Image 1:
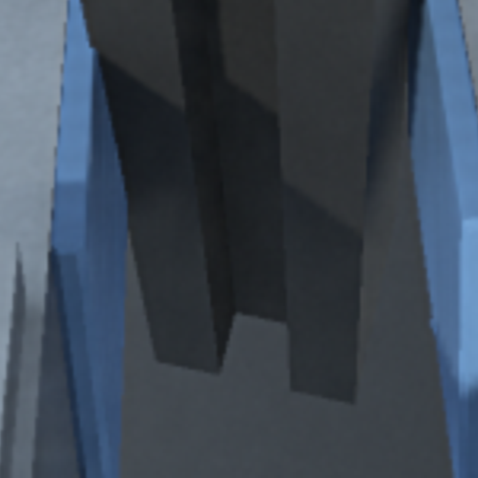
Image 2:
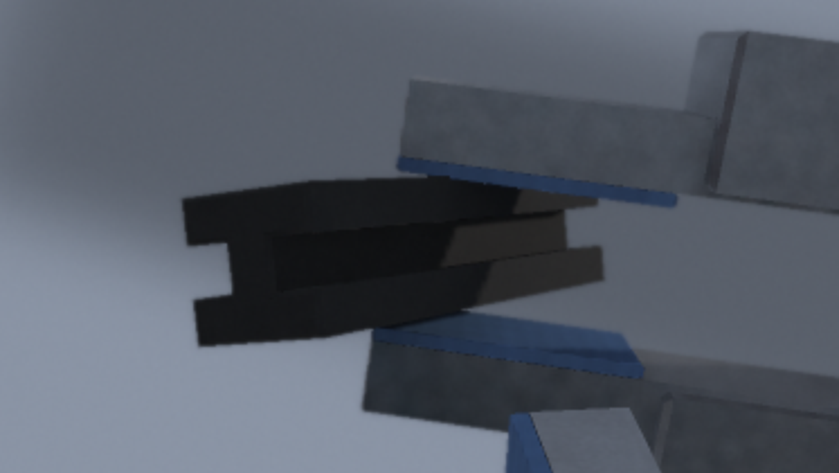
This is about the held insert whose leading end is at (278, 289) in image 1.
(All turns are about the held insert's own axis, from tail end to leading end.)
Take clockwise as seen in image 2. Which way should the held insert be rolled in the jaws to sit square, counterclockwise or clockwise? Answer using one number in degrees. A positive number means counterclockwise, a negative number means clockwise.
-16
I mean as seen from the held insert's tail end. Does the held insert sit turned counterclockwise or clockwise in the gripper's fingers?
clockwise
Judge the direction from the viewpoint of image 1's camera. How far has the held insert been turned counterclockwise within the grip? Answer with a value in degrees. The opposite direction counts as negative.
-16
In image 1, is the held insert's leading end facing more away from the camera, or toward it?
away
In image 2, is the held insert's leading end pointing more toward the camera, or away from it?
toward
